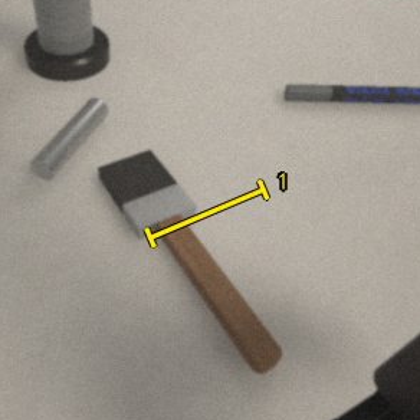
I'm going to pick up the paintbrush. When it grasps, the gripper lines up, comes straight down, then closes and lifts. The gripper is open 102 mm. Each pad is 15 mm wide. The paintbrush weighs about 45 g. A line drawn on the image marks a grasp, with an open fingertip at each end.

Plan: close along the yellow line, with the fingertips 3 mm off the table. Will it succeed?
No
